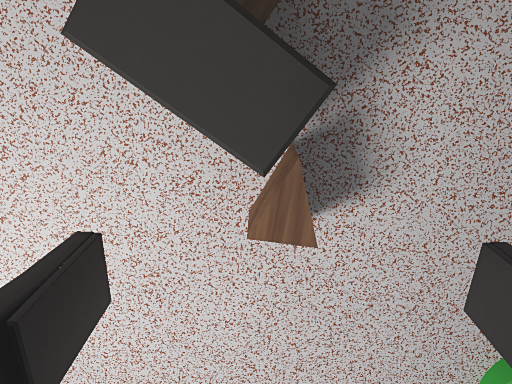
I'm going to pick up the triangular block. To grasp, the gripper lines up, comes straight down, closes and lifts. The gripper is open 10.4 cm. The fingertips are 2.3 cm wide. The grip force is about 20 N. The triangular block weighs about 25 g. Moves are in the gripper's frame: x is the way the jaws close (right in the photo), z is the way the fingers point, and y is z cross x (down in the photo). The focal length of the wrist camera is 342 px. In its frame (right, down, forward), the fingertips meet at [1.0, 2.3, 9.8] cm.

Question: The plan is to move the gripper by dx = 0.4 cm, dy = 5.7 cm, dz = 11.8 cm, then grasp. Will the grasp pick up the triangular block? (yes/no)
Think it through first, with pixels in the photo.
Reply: Open fingertips: [198, 243] and [354, 247]
Their height above the table: 1.1 cm
Way in: clear.
Between the pads: nothing. They close 0.3 cm to the side of it.
Answer: no
